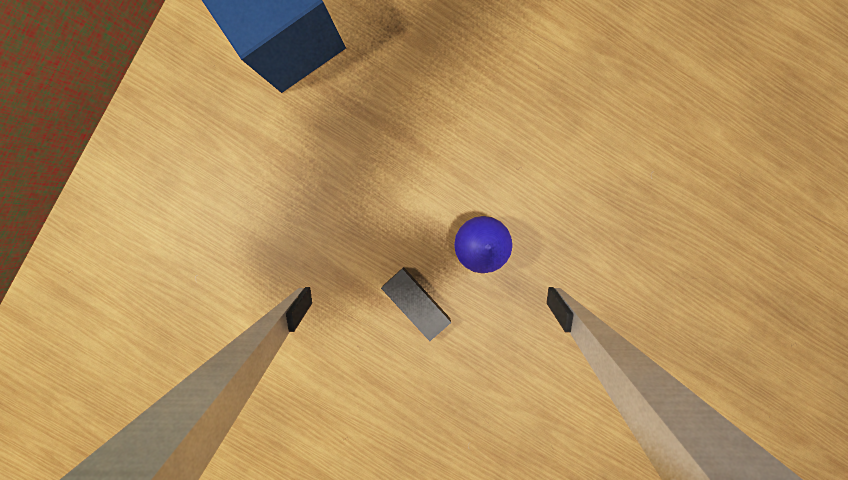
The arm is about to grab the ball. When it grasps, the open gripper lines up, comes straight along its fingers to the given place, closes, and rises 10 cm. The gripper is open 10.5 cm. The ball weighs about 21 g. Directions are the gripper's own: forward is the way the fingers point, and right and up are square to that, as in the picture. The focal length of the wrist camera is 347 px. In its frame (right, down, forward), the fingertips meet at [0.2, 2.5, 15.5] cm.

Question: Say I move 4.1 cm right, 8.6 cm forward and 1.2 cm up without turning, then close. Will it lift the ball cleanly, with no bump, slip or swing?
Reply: No.
